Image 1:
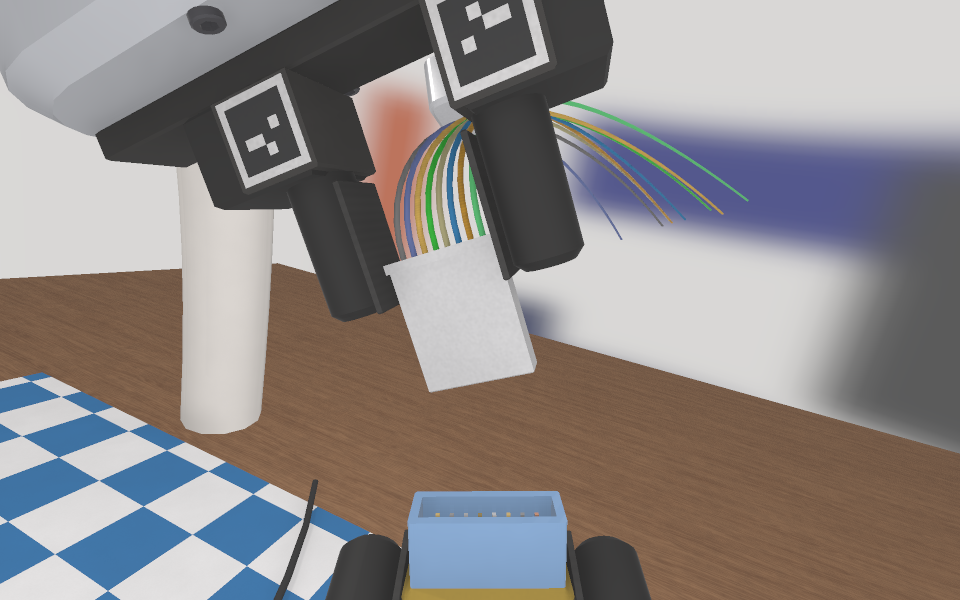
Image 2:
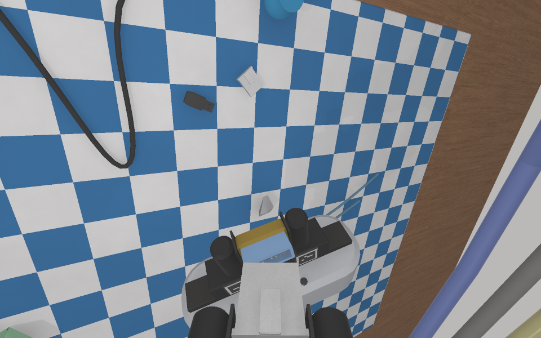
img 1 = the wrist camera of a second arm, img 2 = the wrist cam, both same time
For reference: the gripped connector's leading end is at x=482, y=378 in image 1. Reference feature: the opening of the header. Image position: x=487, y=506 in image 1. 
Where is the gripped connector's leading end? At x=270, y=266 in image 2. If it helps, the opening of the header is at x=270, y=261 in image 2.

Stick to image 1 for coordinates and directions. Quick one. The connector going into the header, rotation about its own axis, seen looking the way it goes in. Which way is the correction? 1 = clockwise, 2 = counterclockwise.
2
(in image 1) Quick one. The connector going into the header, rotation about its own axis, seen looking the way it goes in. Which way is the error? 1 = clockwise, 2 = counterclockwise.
1
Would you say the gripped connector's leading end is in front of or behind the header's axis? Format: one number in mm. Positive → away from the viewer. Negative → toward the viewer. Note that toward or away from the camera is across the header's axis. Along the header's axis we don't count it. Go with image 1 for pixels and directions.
16.6
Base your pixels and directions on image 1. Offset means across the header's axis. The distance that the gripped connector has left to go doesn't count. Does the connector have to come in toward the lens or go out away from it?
in
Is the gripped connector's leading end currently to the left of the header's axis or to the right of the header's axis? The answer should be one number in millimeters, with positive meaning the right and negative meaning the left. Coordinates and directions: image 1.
-0.6
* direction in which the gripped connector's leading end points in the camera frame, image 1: [0.29, 0.95, 0.14]
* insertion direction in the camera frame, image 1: [0.01, 0.99, 0.16]
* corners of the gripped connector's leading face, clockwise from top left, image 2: x=243, y=262, x=297, y=262, x=297, y=270, x=243, y=270
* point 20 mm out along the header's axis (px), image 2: x=282, y=294
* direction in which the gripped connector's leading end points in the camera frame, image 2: [0.00, -0.47, 0.88]
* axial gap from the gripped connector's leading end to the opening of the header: 17.5 mm
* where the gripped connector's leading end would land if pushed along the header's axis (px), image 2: x=260, y=239
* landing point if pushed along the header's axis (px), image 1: x=483, y=456
